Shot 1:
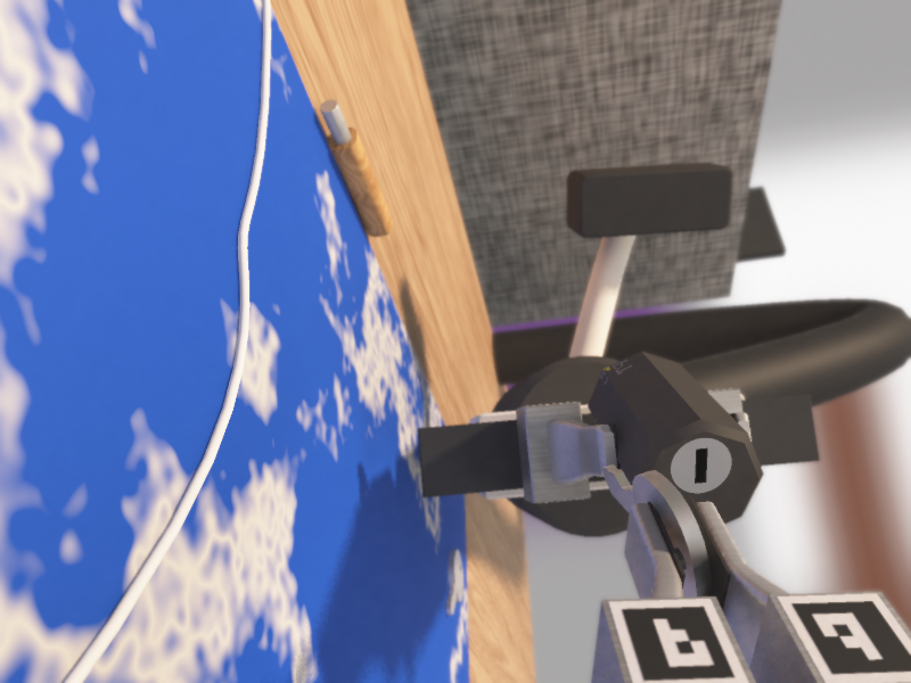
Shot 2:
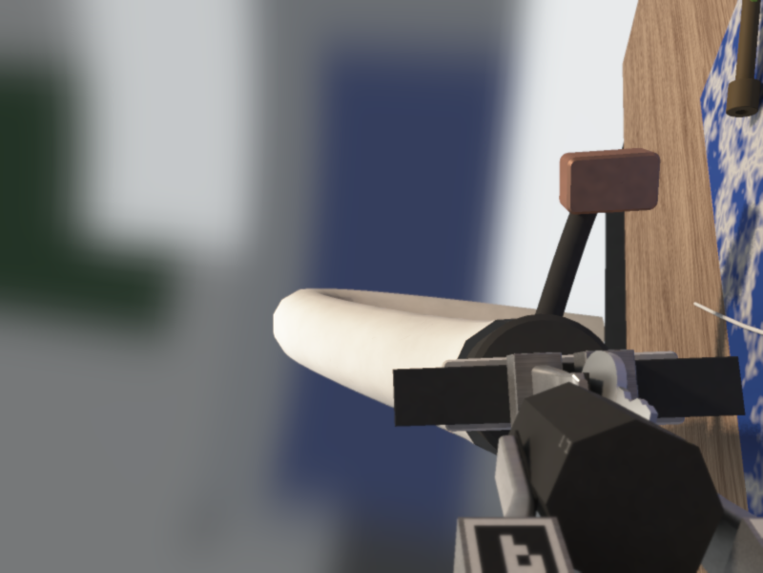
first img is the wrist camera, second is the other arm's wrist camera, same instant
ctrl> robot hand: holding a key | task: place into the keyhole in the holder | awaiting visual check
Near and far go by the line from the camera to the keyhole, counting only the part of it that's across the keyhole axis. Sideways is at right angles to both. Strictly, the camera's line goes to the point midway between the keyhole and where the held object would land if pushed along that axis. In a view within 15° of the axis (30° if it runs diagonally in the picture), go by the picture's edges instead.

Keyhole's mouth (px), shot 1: [701, 465]
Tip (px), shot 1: [607, 471]
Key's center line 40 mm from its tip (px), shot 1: [696, 563]
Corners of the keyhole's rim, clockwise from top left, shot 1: [696, 449], [707, 447], [706, 482], [694, 483]
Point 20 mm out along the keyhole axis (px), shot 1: [737, 512]
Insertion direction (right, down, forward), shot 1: [-0.06, -0.32, 0.95]
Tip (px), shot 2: [653, 417]
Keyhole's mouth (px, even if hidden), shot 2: [567, 423]
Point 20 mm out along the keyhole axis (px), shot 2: [549, 408]
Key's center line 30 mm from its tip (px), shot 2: [600, 390]
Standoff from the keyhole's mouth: 1.6 mm
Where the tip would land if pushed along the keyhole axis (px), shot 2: [655, 419]
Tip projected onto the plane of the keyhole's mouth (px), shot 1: [605, 467]
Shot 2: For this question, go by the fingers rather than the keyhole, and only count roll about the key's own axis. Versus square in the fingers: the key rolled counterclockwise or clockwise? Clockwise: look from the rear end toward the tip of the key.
Counterclockwise
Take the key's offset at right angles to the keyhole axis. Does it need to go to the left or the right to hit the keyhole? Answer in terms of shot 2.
left
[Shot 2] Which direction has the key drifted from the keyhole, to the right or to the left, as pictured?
It has drifted to the right.
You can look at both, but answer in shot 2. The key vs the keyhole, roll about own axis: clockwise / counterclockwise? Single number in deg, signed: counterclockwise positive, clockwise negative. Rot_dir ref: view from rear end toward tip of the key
9.9
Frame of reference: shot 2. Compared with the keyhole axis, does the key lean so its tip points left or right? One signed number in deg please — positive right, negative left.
8.1
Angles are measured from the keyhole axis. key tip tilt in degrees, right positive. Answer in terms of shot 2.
8.1
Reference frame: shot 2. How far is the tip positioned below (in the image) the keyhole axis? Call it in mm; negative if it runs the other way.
-1.3
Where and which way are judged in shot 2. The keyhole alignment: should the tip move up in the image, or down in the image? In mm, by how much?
Down, 1.3 mm
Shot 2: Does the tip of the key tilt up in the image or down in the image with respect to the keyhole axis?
Down
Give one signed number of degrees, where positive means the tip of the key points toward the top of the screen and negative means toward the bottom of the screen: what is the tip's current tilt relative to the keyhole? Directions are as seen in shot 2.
-4.1
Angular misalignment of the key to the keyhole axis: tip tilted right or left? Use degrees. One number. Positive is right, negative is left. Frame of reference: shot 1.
-9.1
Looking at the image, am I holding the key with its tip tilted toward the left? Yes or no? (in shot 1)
Yes
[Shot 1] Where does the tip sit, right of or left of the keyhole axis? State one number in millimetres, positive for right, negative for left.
-18.5
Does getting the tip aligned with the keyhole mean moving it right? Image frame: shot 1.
Yes
